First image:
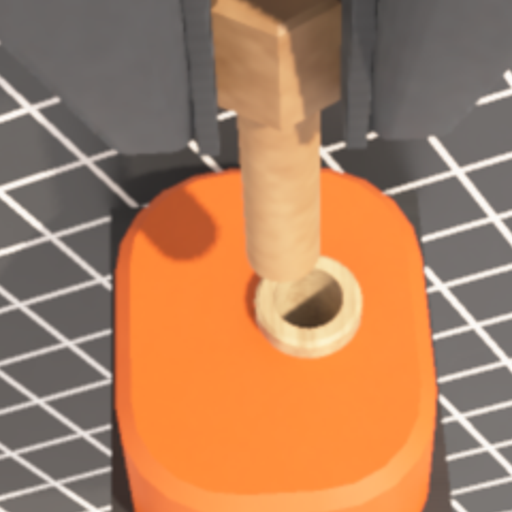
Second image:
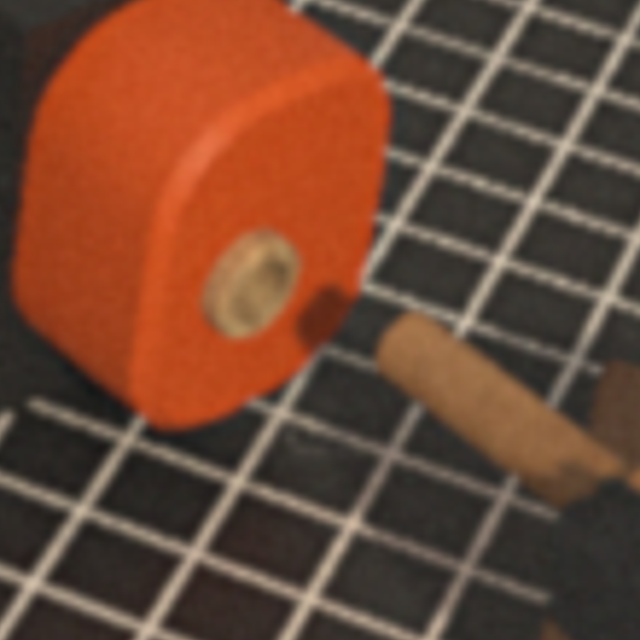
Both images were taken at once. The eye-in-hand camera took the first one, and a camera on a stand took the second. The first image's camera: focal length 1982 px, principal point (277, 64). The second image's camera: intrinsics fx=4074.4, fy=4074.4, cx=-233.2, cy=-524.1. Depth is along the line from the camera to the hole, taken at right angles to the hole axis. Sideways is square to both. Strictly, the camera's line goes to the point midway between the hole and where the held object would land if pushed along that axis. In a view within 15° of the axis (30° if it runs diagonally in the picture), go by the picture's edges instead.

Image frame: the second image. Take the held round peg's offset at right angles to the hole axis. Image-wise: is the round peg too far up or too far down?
Too far up

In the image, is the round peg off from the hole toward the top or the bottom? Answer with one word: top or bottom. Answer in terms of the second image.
top
